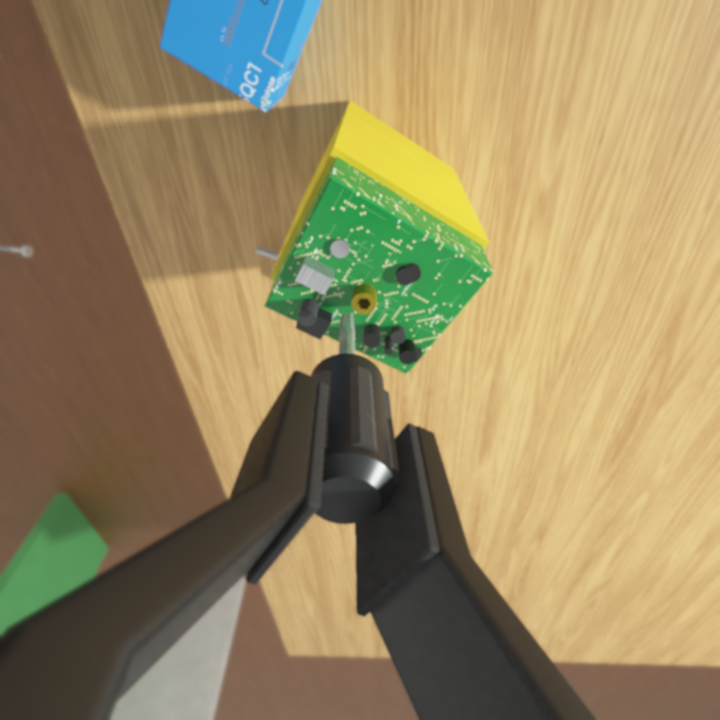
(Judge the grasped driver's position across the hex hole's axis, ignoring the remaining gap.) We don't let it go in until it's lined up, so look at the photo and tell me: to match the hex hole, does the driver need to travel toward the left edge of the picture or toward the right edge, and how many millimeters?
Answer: Toward the right edge, 5.4 mm
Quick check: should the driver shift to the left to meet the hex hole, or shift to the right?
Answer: It should shift to the right.
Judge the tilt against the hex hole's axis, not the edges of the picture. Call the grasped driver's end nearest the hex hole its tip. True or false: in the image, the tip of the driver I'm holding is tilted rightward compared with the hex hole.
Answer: False
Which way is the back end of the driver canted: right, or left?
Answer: It's canted right.
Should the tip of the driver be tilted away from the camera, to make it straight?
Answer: No
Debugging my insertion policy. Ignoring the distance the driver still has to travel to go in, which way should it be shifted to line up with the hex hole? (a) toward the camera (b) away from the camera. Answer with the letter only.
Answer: a
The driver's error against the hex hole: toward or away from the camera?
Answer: Away
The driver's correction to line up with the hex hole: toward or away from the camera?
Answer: Toward
